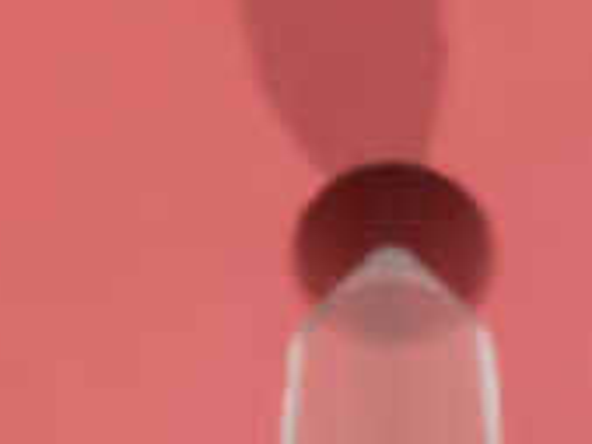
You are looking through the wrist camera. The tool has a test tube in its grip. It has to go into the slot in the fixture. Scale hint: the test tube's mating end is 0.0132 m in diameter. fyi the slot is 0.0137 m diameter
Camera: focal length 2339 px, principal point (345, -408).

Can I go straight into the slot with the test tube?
Yes. It's lined up and straight, so guide it straight in.
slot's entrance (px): (392, 253)
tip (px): (391, 268)
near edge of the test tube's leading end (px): (391, 247)
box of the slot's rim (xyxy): [293, 166, 491, 338]
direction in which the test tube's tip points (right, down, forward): [0.02, -0.27, 0.96]
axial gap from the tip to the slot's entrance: 1.8 mm
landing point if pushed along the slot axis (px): (391, 253)
